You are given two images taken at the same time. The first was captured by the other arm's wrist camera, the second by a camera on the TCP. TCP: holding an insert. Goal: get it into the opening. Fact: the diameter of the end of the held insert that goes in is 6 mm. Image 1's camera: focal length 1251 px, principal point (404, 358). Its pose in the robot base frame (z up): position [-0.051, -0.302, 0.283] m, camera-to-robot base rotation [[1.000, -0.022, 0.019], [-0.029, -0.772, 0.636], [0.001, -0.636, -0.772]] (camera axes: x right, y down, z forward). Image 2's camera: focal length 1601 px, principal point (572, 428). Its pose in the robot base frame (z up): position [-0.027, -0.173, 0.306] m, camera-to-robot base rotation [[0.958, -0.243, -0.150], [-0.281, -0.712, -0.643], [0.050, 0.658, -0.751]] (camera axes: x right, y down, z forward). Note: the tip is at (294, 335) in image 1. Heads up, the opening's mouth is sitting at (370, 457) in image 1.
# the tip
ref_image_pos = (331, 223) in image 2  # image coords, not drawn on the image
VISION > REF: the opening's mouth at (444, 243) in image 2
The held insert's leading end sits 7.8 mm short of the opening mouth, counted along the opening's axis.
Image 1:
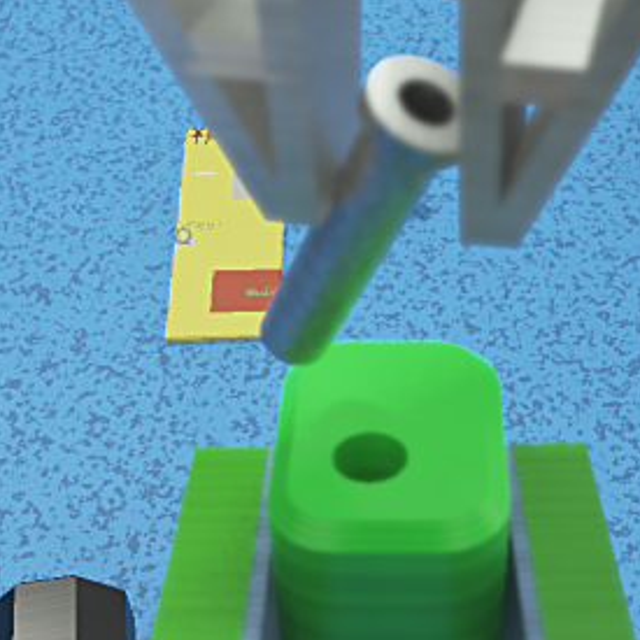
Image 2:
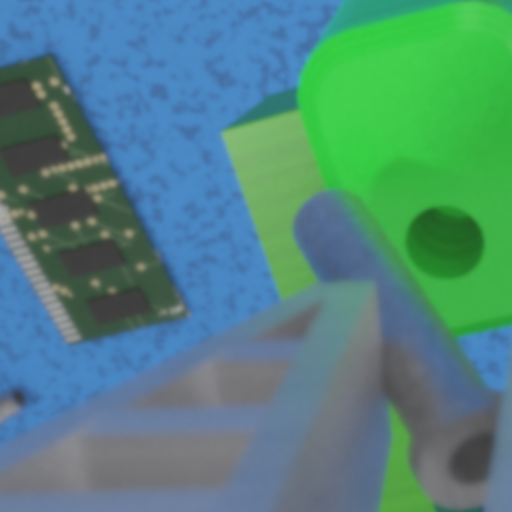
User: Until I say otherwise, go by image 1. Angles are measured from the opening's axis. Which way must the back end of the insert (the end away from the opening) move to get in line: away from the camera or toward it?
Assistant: Away from the camera
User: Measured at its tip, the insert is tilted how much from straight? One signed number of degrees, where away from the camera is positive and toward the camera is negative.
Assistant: +21°
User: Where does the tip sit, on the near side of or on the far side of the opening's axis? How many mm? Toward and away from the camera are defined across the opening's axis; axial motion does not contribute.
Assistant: 6.9 mm to the far side
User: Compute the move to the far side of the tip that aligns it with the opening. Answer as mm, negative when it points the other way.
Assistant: -6.9
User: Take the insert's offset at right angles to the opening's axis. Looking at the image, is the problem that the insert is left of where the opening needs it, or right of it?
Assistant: It's left of it.
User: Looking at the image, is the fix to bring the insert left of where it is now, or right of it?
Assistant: The fix is to bring it right.
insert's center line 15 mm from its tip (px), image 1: (354, 229)
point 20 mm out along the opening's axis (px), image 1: (363, 253)
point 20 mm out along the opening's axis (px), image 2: (420, 349)
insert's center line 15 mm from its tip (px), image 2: (401, 334)
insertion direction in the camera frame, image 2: [0.02, -0.48, 0.88]
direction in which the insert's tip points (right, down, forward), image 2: [-0.42, -0.60, 0.68]
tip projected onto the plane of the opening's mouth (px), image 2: (345, 188)
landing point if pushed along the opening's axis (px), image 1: (299, 408)
